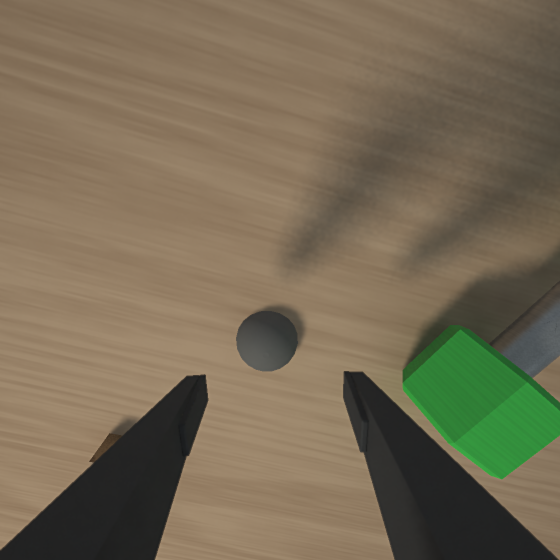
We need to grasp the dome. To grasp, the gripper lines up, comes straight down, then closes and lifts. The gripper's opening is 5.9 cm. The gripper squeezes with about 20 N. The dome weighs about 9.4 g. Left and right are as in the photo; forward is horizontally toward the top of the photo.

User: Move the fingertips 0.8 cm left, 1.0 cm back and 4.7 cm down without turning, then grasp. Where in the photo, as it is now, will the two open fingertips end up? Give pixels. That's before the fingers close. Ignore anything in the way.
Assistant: (214, 352) and (313, 350)

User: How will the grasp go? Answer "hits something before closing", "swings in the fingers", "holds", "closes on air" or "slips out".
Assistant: slips out
